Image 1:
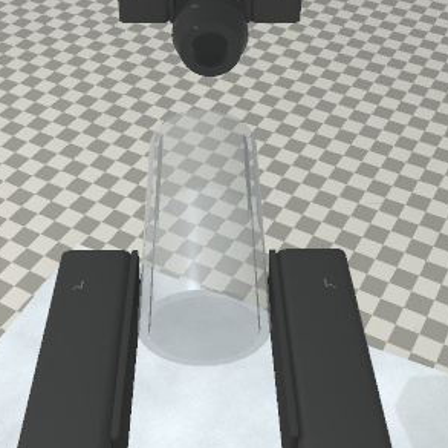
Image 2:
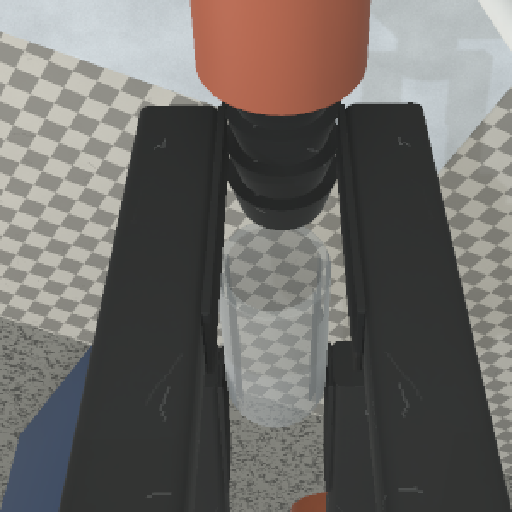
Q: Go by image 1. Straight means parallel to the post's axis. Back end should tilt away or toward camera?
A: toward

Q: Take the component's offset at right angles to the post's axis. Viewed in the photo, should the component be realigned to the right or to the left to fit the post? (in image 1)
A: Right

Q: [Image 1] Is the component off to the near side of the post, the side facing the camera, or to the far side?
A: far

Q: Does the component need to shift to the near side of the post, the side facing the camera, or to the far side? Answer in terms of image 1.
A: near

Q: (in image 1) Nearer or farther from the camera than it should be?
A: farther
